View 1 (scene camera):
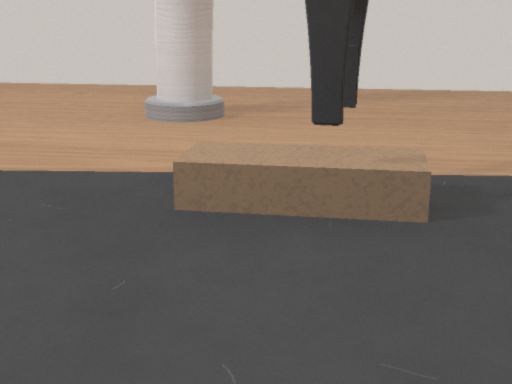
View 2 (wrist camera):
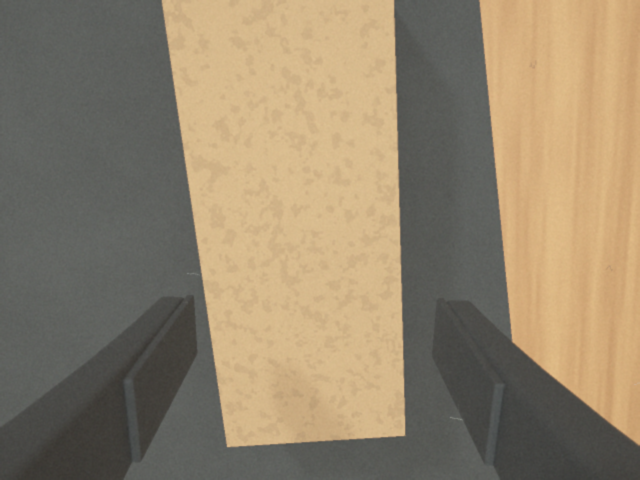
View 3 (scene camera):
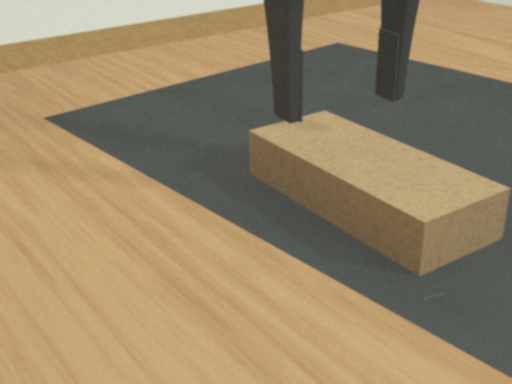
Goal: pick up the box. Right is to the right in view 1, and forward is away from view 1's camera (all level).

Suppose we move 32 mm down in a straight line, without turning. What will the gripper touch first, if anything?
The box
